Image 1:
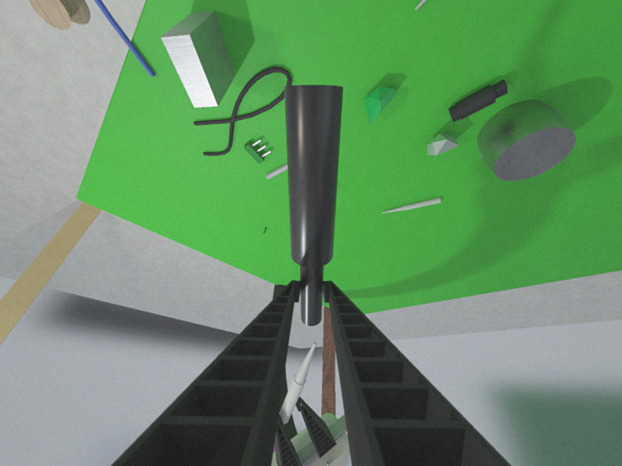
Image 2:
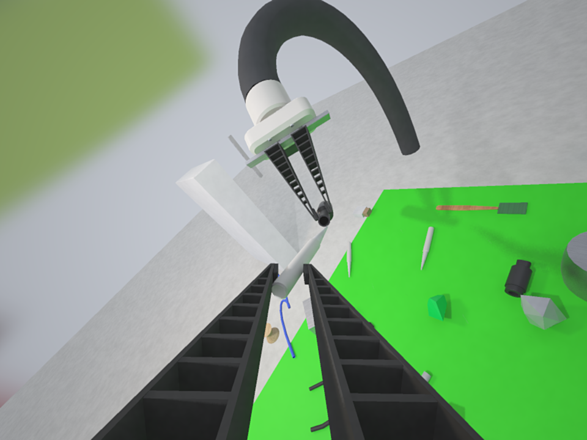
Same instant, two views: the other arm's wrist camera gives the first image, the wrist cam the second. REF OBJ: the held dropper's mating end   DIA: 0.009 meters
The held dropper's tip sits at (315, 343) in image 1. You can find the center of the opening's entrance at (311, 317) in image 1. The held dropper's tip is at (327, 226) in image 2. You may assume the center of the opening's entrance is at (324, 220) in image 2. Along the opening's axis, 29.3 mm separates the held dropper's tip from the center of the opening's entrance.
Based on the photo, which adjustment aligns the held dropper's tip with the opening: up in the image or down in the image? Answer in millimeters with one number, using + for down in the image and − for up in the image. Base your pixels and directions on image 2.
-0.6

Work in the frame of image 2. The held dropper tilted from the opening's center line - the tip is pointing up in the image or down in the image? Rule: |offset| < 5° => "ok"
Up

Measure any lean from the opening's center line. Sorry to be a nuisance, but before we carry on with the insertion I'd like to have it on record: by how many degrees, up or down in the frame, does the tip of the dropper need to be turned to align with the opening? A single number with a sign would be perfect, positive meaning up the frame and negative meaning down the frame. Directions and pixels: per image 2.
-7°

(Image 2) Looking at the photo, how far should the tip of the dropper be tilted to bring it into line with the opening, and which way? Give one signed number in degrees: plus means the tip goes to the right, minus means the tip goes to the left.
-13°

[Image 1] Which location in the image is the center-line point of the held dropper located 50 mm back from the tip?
(299, 381)

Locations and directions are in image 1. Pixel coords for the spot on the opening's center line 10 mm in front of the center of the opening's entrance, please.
(311, 327)

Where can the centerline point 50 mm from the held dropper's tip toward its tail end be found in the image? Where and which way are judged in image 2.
(312, 246)

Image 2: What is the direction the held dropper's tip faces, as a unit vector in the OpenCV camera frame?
[0.38, -0.29, 0.88]

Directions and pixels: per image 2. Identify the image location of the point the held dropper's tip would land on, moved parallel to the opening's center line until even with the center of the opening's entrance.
(327, 221)

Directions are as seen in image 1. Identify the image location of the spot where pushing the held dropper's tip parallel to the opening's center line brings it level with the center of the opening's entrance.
(315, 314)

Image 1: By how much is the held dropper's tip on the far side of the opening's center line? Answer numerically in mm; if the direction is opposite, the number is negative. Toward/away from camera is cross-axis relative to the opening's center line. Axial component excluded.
2.4

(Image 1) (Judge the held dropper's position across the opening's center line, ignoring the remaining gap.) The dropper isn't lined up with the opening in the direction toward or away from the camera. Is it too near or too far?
Too far

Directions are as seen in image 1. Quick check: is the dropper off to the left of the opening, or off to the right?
It's off to the right.

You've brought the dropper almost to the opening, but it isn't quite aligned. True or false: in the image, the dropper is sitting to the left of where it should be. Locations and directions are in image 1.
False
